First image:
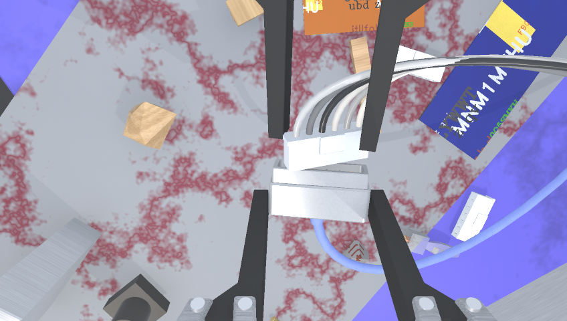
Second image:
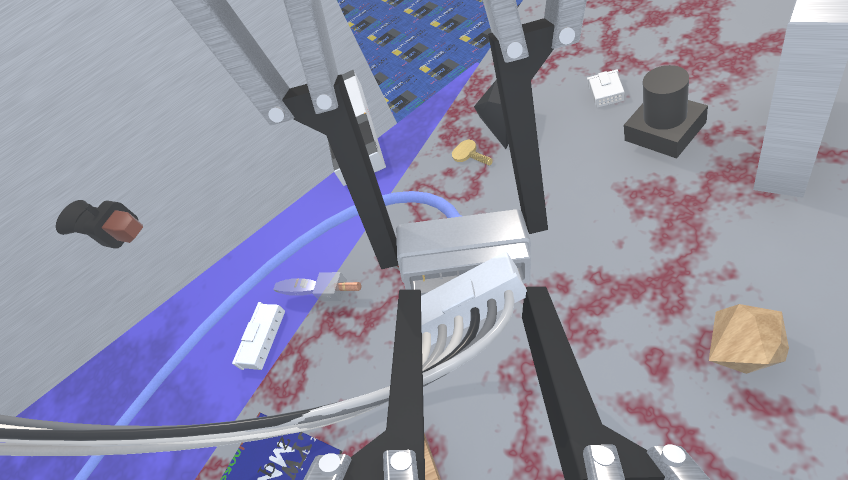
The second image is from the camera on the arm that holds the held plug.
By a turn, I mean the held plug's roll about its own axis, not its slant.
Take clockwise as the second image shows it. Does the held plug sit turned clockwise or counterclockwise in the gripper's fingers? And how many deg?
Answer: counterclockwise, 31°
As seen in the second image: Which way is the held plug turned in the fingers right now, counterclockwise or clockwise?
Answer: counterclockwise
